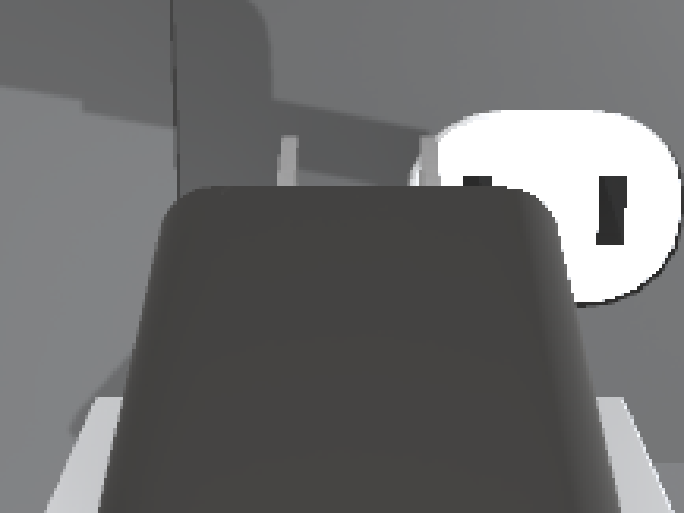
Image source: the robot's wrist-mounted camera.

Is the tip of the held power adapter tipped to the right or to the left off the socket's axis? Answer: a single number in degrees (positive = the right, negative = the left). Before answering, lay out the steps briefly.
Tip at [359, 164]
30 mm back along its center line: [359, 394]
If it were straight, that would be at [359, 384]
The difference has a component of 1.2 px to the left
At about 13.8 px/mm, that's 1.2 / 13.8 = 0.1 mm
Its tail end leans asin(0.1 / 30) = 0° that way
So: 0
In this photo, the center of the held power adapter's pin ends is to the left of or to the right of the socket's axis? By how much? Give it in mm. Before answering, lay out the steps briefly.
Tip at [359, 164], socket at [543, 210]
Gap along the axis ≈ 0.2 mm
Pushed straight in, it lands at [359, 163]
Its miss has a component of 178.1 px to the left
Scale that way ≈ 10.77 px/mm
Offset = 178.1 / 10.77 = 16.5 mm
So: left, 16.5 mm
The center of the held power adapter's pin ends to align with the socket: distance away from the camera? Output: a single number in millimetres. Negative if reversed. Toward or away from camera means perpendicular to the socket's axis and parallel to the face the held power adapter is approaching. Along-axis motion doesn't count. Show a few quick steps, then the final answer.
Tip at [359, 164], socket at [543, 210]
Gap along the axis ≈ 0.2 mm
Pushed straight in, it lands at [359, 163]
Its miss has a component of 66.7 px nearer to the camera
Scale that way ≈ 9.55 px/mm
Offset = 66.7 / 9.55 = 7.0 mm
So: 7.0
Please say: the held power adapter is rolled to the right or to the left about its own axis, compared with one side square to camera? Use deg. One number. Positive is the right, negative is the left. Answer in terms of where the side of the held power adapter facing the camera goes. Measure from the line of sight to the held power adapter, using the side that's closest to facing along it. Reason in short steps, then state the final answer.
Across its tip, its midline runs from [282, 164] to [436, 164]
Square to the camera, that would run from [282, 164] to [436, 164]
So it's rolled about 0°
So: 0
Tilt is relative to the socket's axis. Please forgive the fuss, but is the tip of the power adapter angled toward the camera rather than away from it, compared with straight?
Yes
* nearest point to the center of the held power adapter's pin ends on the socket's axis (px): [544, 212]
